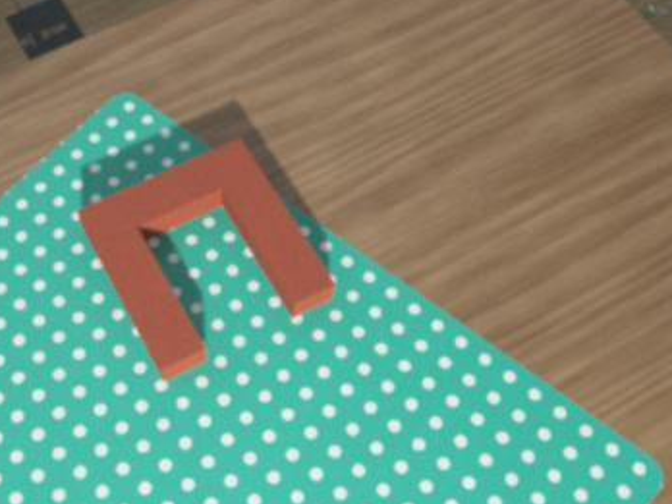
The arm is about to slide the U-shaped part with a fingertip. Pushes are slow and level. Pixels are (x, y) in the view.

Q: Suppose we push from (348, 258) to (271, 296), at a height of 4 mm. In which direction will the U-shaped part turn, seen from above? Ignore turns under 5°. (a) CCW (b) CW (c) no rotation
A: b
